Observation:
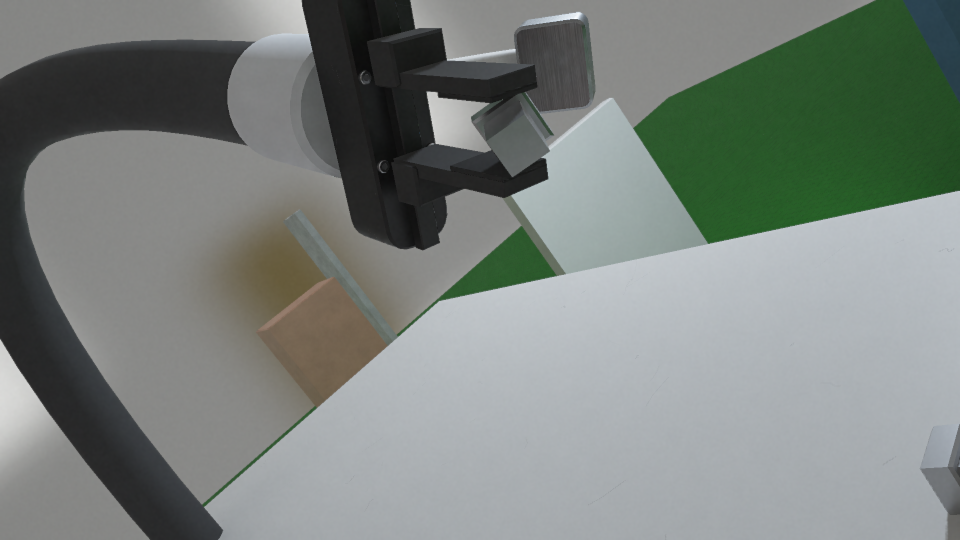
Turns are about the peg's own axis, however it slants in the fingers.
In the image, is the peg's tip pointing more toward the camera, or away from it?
Toward
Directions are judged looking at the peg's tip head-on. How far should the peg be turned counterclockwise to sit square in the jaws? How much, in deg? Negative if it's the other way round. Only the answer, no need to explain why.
-27
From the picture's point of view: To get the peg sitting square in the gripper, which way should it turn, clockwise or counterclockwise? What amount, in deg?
27 degrees clockwise
